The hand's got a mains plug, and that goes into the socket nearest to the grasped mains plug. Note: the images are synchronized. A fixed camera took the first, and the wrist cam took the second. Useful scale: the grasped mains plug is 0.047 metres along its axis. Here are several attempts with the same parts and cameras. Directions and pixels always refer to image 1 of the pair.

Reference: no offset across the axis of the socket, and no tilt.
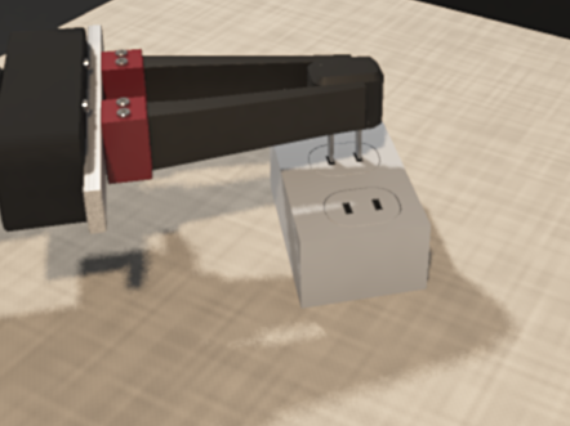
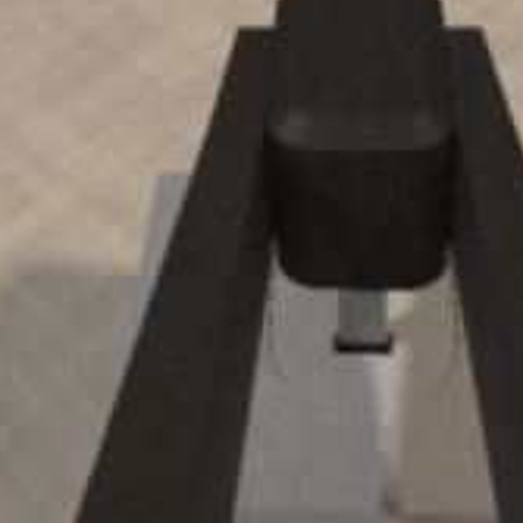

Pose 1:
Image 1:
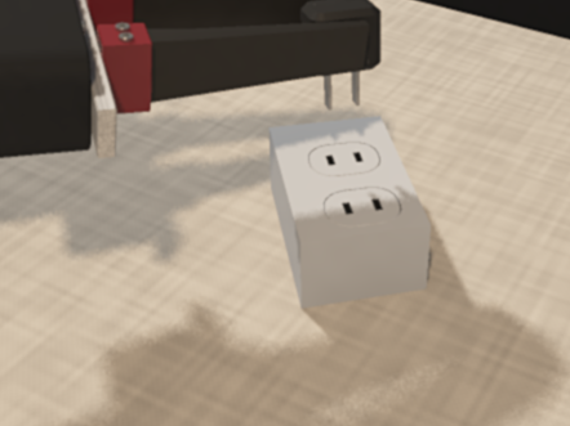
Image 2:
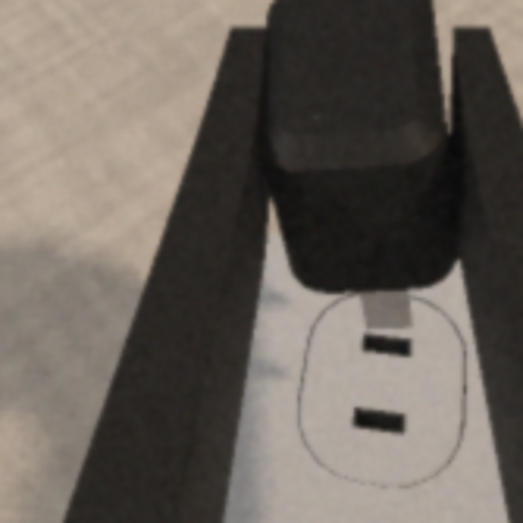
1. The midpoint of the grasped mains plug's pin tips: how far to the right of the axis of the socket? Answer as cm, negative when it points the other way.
-0.14
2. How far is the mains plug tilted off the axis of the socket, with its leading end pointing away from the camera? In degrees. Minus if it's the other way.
-6
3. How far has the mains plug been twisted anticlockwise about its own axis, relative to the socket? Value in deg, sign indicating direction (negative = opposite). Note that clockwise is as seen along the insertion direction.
+7
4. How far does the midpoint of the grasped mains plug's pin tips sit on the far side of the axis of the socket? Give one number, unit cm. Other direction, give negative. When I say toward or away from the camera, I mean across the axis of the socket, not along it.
-0.15
